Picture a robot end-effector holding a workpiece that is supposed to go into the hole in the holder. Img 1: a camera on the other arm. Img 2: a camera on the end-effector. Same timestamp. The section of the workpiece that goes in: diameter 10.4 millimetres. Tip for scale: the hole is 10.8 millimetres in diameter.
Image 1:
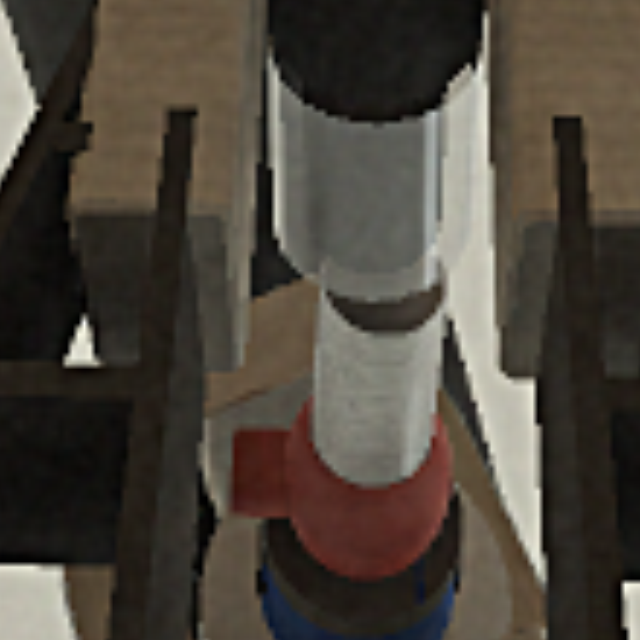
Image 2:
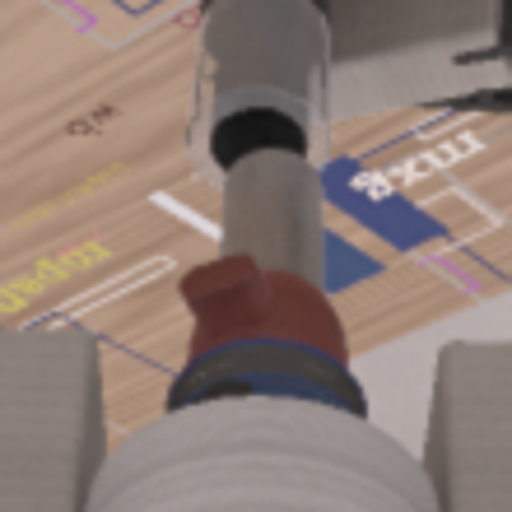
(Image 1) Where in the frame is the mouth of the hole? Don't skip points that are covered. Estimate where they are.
[373, 213]
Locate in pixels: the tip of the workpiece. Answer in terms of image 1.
[385, 279]
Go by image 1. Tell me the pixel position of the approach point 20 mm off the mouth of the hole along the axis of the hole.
[370, 366]
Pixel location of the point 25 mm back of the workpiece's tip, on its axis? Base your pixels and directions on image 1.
[367, 466]
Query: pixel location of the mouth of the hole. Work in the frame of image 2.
[258, 146]
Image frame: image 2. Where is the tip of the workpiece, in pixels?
[273, 187]
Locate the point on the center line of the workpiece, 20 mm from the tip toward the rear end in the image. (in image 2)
[269, 317]
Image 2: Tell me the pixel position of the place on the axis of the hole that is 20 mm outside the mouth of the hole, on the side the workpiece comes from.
[252, 275]
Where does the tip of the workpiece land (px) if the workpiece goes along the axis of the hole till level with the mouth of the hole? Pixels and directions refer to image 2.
[274, 149]
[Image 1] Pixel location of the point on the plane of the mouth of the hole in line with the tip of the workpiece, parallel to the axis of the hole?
[386, 229]
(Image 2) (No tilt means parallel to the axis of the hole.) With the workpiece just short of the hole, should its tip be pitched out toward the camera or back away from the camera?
Out toward the camera
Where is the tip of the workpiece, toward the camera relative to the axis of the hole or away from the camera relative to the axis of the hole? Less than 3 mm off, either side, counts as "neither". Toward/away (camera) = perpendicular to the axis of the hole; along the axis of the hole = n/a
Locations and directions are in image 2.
neither
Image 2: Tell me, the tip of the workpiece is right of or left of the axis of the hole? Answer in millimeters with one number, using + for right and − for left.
1.7
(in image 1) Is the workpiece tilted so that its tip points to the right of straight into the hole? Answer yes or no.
yes
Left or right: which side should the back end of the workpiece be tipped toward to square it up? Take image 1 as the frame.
Right
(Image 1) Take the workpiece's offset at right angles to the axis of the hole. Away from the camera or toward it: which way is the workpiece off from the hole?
toward
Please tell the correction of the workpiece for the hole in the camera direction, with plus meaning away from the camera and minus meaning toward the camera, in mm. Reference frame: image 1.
+1.4 mm
